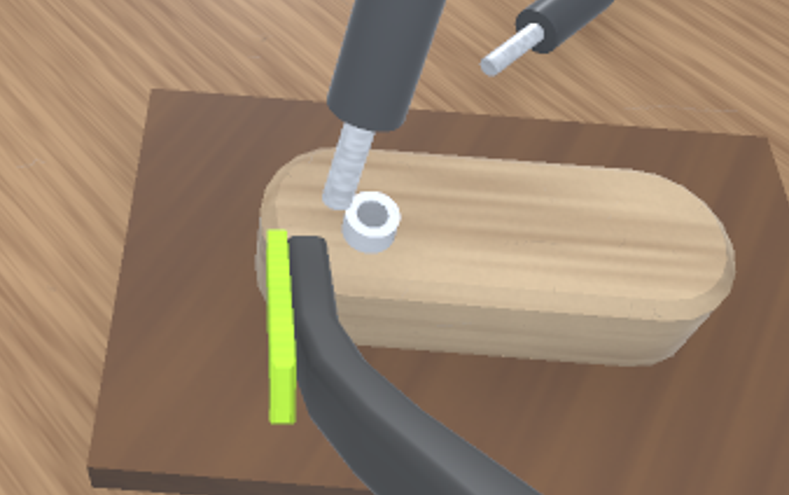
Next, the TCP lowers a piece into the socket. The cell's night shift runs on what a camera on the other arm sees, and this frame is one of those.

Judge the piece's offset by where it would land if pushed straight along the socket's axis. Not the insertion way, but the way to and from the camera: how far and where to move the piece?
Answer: 3.7 mm farther from the camera

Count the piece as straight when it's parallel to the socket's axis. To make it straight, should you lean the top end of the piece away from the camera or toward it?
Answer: toward

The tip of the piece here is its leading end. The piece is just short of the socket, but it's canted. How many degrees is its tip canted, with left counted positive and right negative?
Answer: +4°

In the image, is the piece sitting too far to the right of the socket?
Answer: No

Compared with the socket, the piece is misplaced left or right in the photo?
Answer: Left

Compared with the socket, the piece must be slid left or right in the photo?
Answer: Right
